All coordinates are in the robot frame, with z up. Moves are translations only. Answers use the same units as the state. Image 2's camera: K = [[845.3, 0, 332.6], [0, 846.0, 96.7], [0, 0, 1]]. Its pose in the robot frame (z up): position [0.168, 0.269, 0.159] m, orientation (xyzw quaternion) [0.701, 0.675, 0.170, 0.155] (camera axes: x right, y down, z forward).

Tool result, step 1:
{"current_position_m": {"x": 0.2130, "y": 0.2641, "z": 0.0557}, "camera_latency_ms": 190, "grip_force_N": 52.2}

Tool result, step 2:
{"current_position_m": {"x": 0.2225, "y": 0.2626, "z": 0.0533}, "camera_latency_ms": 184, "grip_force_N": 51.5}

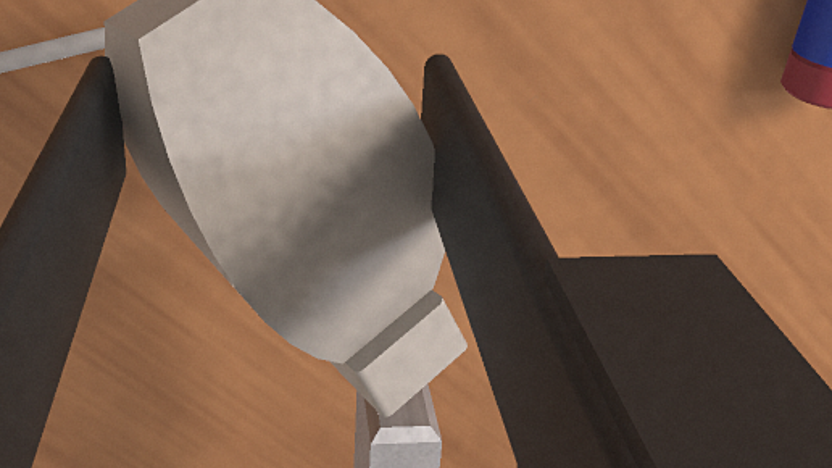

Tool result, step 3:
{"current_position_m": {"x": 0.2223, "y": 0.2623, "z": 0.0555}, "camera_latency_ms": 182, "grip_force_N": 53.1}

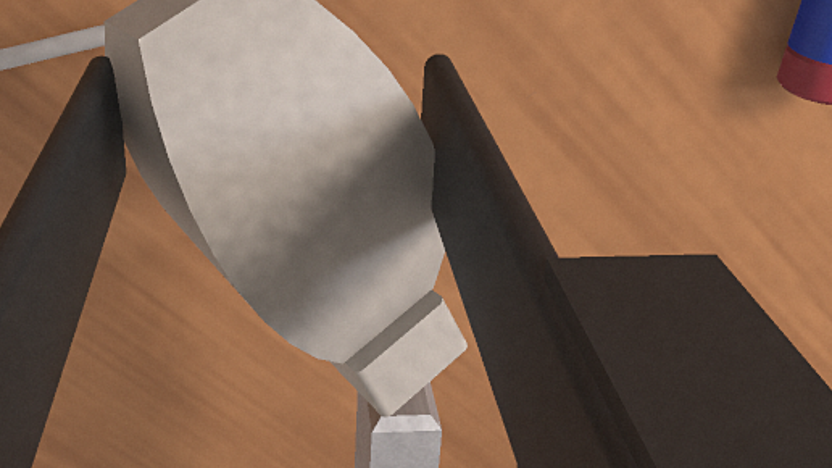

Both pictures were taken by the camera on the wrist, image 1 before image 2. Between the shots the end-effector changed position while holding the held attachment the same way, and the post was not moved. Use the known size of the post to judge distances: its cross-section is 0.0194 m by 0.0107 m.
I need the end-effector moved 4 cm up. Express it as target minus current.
{"x": 0.0000, "y": 0.0000, "z": 0.0400}
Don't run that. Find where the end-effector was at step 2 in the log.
{"x": 0.2225, "y": 0.2626, "z": 0.0533}
